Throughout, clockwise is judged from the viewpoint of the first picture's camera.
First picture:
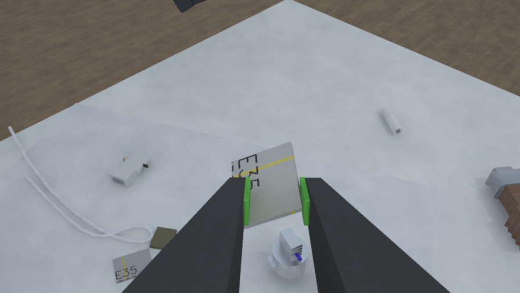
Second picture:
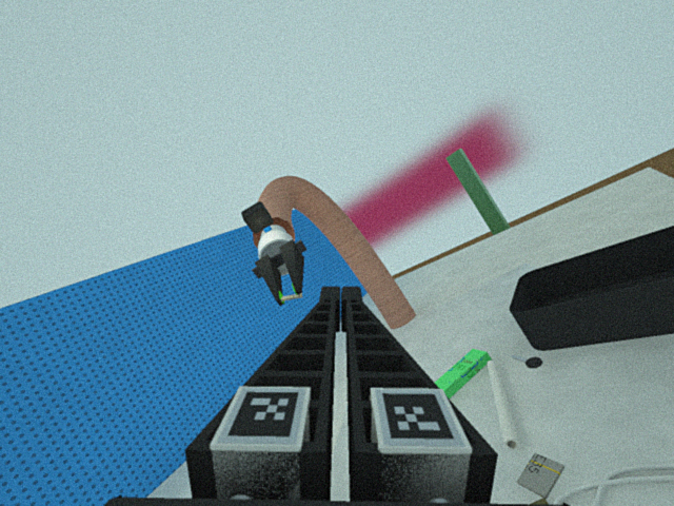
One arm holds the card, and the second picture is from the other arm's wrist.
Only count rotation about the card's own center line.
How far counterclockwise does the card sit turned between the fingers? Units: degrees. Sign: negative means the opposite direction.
+22

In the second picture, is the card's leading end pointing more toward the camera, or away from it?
Toward

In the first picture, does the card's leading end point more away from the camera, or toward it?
Away

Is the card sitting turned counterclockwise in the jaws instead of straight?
Yes
